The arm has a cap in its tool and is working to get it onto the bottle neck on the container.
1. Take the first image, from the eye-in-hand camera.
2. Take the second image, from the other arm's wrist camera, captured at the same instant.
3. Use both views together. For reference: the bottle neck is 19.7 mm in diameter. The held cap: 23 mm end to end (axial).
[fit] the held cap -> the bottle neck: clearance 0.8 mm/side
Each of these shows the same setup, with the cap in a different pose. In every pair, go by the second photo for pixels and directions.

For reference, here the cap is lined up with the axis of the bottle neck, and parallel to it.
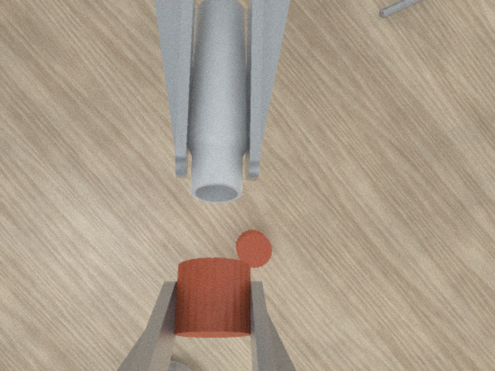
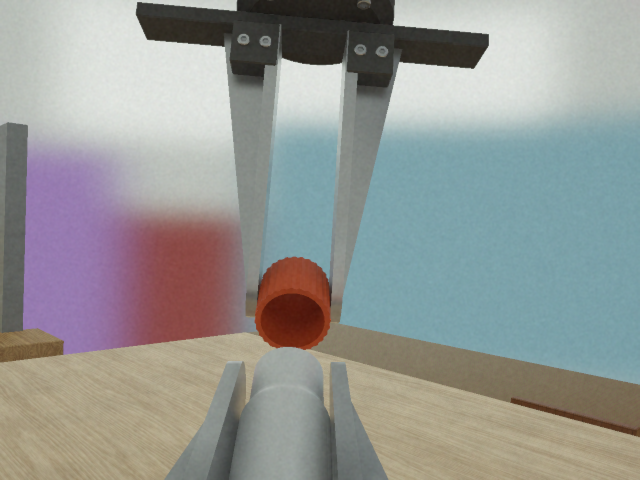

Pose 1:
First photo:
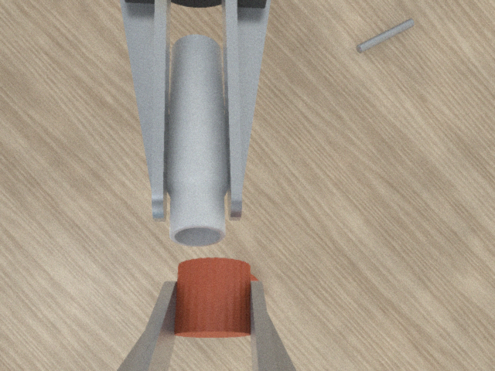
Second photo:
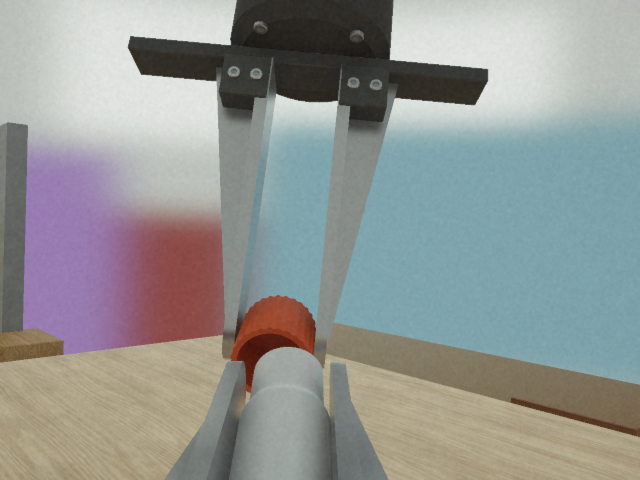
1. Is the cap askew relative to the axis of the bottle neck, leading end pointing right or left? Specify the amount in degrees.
3° left

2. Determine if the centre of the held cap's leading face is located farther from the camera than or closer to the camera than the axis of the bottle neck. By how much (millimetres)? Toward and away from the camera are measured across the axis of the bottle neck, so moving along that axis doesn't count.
4.4 mm farther

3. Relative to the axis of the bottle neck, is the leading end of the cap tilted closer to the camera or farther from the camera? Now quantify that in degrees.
5° closer
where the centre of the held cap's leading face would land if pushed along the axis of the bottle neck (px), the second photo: (268, 385)
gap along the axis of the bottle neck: 9.6 mm

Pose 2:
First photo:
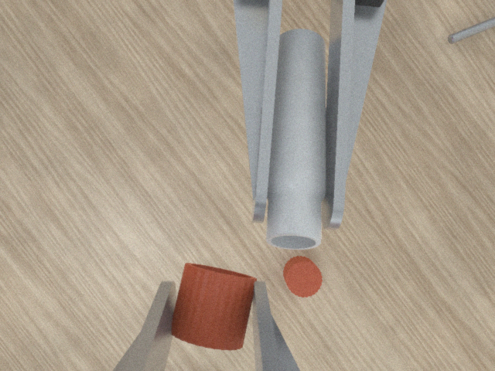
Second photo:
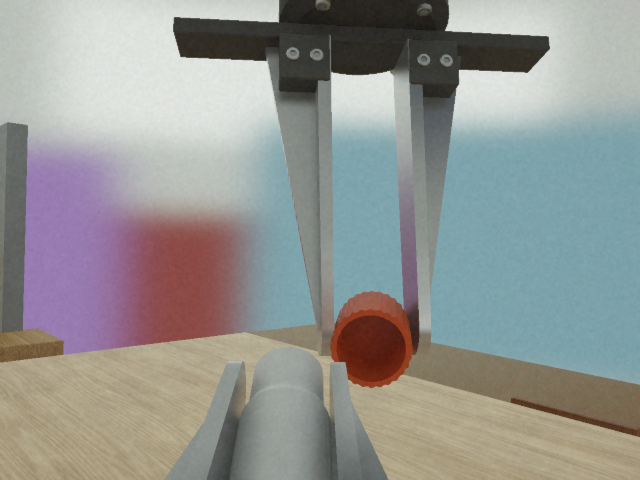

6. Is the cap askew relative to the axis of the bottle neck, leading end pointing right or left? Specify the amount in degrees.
6° left

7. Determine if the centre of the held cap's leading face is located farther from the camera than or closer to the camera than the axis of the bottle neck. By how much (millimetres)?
1.2 mm farther

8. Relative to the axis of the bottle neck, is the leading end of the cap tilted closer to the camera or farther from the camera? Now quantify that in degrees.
16° closer
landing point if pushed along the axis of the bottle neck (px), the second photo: (374, 375)
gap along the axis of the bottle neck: 12.4 mm

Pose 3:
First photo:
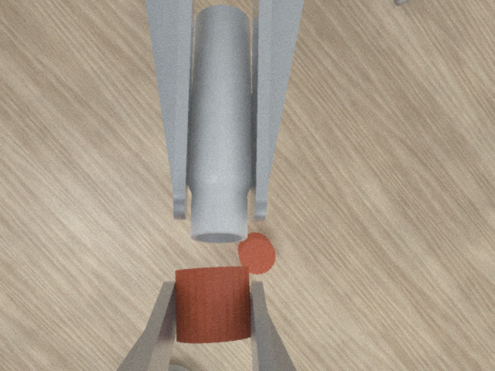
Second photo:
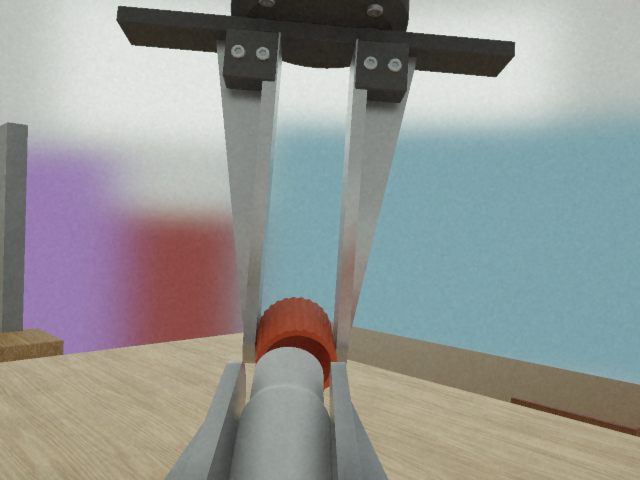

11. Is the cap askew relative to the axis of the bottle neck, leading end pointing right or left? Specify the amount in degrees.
3° right

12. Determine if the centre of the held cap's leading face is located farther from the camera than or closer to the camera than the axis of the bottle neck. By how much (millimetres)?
4.5 mm farther

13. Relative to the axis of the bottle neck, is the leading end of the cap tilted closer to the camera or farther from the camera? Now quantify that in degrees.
6° closer
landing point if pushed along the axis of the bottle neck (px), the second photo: (295, 387)
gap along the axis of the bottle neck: 9.7 mm
